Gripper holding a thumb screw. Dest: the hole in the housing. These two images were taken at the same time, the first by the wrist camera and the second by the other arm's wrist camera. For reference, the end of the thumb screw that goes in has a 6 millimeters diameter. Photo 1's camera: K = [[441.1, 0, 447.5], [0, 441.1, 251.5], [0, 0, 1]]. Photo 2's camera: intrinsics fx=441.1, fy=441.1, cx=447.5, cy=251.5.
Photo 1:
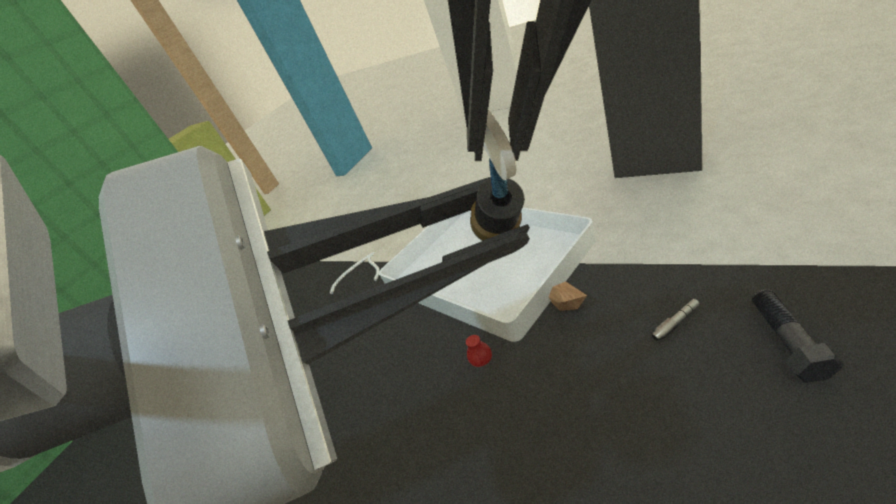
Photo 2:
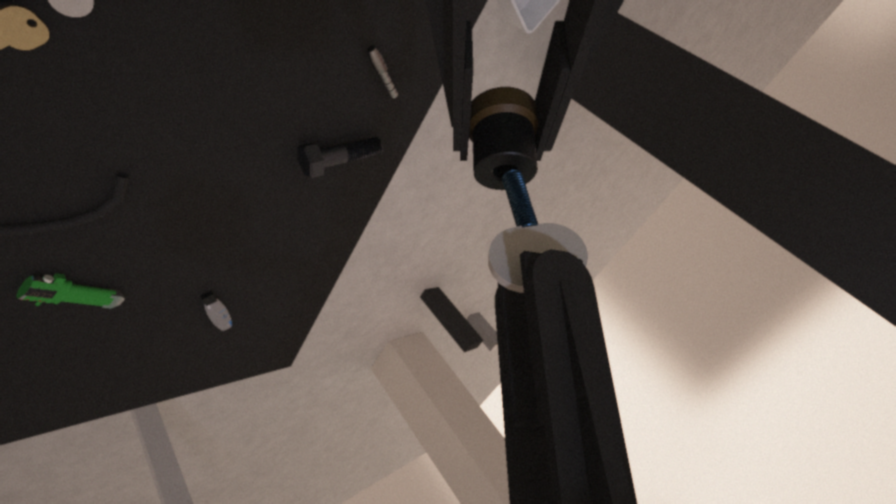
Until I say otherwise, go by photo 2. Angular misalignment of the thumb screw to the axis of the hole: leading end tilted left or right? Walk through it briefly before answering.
Leading end at [511, 176]
20 mm back along its center line: [529, 233]
If it were straight, that would be at [516, 238]
The difference has a component of 13.3 px right
At about 3.82 px/mm, that's 13.3 / 3.82 = 3.5 mm
Its back end leans asin(3.5 / 20) = 10° that way, so its leading end points left
Answer: Left
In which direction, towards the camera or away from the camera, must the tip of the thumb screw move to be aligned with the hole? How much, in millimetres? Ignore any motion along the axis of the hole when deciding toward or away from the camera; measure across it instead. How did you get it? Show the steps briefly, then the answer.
Photo 2: leading end at [511, 176], hole at [505, 173]
Photo 1: leading end at [500, 191], hole at [500, 196]
Let g be the gap along the axis, d the offset away from photo 2's camera, and s the offset to the right in photo 2
s ≈ 1.8 mm
In photo 2 it looks 1.0 mm out along the axis: 0.82 g + 0.58 d = 1.0
In photo 1 it looks -0.8 mm across the axis (right is positive): 0.68 d - 0.73 s = -0.8
Solving: g = 0.7 mm, d = 0.8 mm
Answer: 0.8 mm towards
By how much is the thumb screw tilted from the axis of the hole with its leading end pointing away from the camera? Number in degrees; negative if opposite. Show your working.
If it were straight, the thumb screw would be seen about 55° from end-on
It's seen about 51° from end-on
Its back end leans 55 - 51 = 4° towards the camera, so its leading end points away from the camera
Answer: 4
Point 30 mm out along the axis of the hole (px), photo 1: [511, 152]
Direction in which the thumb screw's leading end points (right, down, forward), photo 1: [0.16, 0.44, 0.88]
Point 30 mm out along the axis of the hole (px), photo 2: [511, 269]
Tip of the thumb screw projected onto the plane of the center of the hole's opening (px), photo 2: [511, 174]
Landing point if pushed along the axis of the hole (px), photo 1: [499, 192]
